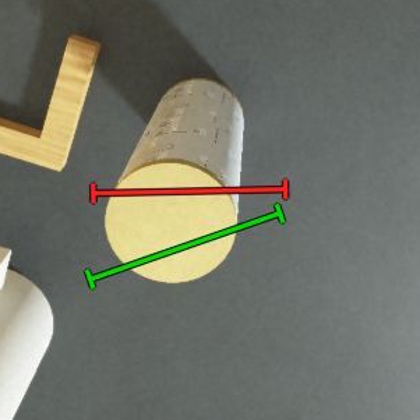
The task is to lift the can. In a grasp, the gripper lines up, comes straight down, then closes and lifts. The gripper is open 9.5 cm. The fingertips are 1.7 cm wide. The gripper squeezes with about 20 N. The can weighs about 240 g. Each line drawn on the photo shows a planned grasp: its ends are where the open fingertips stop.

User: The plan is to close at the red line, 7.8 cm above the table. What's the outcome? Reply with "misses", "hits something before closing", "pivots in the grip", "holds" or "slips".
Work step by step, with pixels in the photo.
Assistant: Open fingertips: (93, 193) and (285, 189)
Way in: clear.
The fingers overlap it by 5.6 cm from their tips.
Width at the pads: 5.1 cm
Once gripped, the pads press on it about 10° from head-on.
Weight: about 240 g
Center of mass: (188, 161), 1.2 cm horizontally from the middle of where it's gripped
The pads can hold that.
Answer: holds
